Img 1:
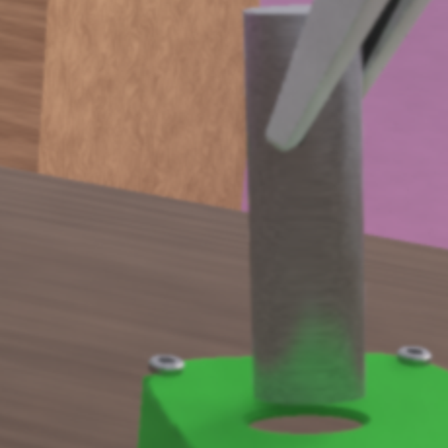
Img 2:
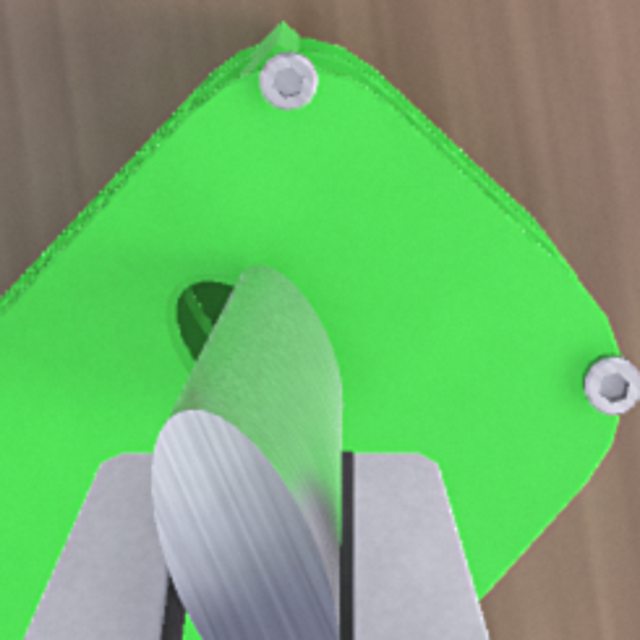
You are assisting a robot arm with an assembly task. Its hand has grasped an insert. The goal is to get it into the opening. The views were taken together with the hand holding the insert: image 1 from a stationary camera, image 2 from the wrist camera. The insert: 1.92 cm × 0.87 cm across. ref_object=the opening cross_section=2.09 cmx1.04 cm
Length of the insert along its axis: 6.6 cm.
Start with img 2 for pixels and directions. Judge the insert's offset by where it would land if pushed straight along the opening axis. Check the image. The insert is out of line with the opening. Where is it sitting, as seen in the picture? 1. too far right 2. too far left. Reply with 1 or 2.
1

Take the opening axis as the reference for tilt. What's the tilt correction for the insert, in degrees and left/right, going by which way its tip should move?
2° left

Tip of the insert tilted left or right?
Right

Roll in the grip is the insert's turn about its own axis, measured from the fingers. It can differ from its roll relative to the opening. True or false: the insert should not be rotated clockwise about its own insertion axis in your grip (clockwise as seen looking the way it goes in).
False

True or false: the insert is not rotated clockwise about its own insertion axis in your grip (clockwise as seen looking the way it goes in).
True

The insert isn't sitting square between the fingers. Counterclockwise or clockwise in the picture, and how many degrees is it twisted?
Counterclockwise, 26°

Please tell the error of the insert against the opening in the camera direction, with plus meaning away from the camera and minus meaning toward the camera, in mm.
-1.9 mm

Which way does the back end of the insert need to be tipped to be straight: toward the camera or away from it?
The back end needs to be tipped away from the camera.

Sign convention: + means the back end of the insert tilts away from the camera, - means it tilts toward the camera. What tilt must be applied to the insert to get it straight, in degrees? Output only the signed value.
+6

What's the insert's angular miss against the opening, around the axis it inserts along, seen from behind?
21 degrees clockwise
